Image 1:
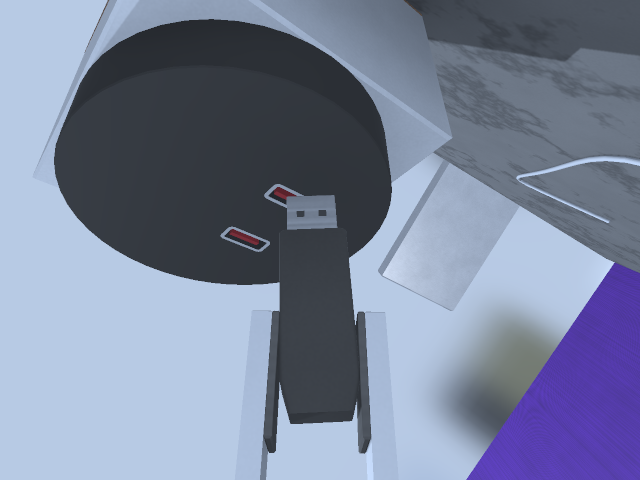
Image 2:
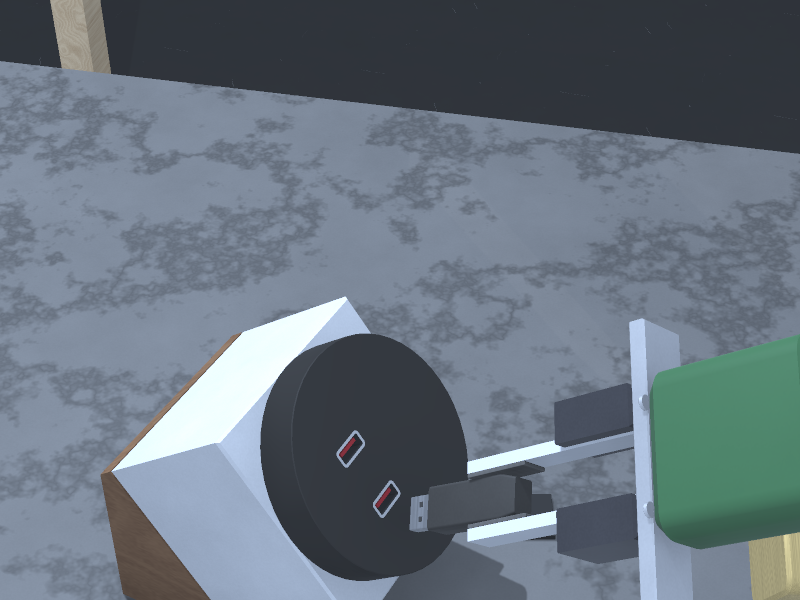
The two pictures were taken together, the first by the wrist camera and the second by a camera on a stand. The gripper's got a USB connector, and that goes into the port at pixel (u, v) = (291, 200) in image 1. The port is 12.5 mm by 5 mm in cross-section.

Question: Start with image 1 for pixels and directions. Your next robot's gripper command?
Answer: Twist the USB connector 38° clockwise, as seen from its tail end. Move the USB connector 5.1 mm left and 7.8 mm away from the camera. Then slide it straight in.
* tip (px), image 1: (310, 200)
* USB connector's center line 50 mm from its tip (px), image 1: (320, 400)
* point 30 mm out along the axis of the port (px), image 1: (289, 297)
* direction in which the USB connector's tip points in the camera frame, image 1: [-0.05, -0.83, 0.55]
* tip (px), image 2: (414, 514)
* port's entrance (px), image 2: (386, 499)
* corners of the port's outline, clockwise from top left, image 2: (391, 482), (398, 493), (382, 515), (374, 505)
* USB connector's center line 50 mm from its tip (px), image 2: (516, 497)
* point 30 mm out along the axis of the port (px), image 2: (446, 486)
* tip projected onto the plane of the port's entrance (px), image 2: (401, 517)
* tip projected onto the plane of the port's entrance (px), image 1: (310, 181)
